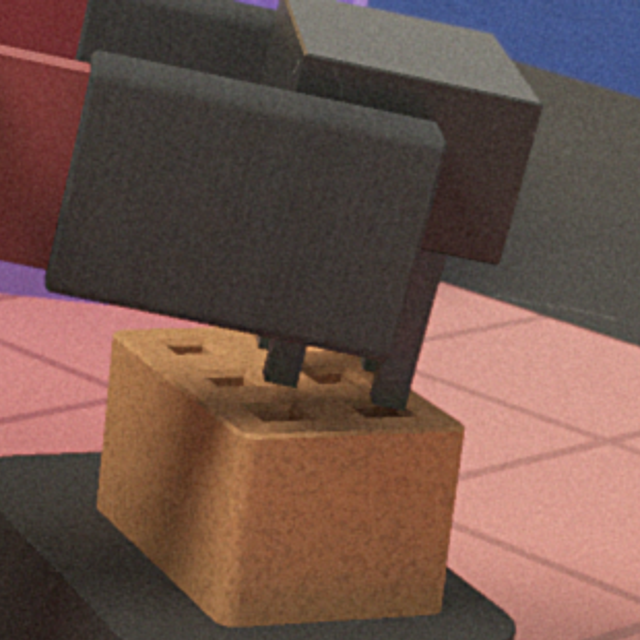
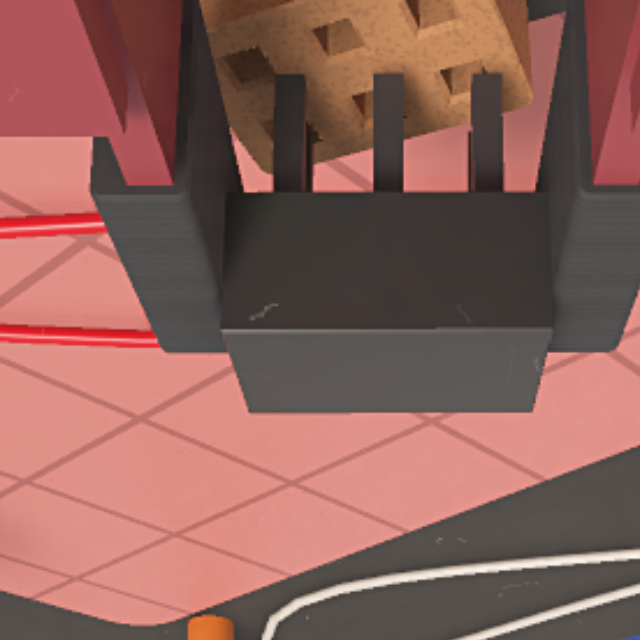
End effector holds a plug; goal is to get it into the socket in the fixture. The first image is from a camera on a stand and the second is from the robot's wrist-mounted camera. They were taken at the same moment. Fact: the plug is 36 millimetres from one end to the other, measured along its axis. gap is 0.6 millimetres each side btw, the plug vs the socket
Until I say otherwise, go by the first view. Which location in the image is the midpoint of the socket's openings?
(283, 376)

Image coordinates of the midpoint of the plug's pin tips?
(324, 358)

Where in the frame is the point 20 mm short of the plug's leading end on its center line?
(368, 187)

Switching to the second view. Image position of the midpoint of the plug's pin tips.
(389, 111)

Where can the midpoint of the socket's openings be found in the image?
(357, 76)

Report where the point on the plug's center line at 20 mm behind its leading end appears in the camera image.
(389, 253)

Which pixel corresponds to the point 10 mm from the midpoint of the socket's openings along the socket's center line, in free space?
(357, 140)

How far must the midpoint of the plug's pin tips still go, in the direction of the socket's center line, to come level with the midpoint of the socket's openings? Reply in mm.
1.4 mm

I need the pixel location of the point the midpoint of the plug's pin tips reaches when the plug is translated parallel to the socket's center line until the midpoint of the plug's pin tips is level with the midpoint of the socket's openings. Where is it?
(389, 103)

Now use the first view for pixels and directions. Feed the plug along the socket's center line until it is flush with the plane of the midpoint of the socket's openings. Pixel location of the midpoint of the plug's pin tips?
(323, 369)

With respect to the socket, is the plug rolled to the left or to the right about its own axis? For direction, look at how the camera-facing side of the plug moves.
left

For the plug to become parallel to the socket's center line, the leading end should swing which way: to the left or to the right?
right

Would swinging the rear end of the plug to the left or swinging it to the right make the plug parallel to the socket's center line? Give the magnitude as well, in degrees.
7 deg left

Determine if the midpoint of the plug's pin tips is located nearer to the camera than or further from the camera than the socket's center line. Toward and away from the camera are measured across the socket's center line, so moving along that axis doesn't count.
further

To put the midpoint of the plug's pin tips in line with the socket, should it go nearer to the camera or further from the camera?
nearer

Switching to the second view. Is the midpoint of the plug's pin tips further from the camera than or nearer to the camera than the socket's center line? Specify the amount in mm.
4.7 mm further

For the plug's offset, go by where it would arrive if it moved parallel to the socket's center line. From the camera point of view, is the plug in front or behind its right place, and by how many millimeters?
Behind, 4.7 mm

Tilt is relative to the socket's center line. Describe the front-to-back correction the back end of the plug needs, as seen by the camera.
Leaning toward the camera

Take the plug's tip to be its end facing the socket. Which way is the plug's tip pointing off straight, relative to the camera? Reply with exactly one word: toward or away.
toward
